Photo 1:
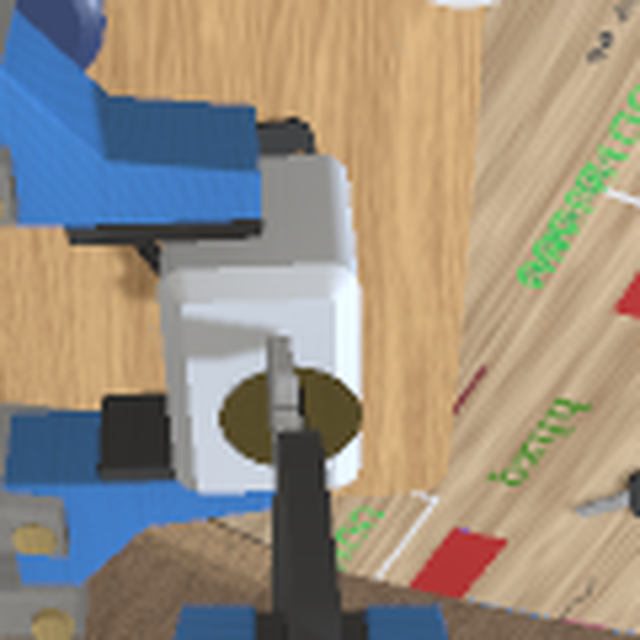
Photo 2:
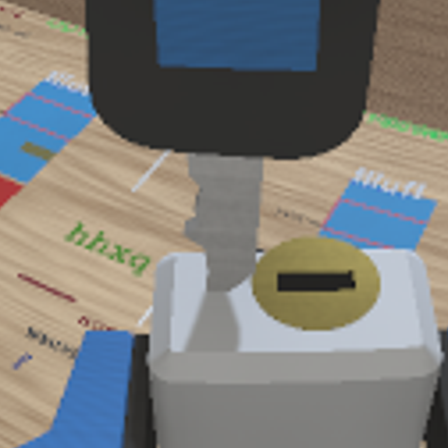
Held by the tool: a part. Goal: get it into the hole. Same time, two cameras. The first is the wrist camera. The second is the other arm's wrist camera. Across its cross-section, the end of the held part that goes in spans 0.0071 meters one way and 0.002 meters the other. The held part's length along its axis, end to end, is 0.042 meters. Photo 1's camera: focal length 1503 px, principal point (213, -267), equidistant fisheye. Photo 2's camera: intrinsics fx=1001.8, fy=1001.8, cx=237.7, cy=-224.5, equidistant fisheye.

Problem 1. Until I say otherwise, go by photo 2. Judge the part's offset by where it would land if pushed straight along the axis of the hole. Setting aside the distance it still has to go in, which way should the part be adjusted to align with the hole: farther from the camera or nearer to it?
Farther
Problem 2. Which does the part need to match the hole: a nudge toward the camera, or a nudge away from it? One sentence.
It needs a nudge away from the camera.
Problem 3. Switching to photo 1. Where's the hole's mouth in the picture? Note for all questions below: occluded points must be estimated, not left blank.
(290, 418)
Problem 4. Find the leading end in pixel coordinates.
(278, 344)
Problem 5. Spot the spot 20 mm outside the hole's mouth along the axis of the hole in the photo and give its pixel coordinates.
(295, 578)
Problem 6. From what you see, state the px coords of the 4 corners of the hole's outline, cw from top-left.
(274, 388), (304, 387), (306, 447), (277, 448)
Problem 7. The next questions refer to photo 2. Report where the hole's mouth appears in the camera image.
(316, 281)
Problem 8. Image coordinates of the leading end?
(218, 284)
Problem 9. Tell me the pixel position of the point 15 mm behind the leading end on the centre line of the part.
(223, 175)
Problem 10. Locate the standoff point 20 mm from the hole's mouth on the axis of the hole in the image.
(326, 138)
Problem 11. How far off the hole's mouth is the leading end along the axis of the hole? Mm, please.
0.7 mm
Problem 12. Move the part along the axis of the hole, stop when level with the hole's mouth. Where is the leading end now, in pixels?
(218, 288)
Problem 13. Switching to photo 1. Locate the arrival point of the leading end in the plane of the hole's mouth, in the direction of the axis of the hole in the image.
(278, 339)
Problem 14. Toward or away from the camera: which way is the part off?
Toward the camera
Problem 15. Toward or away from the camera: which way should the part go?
Away from the camera
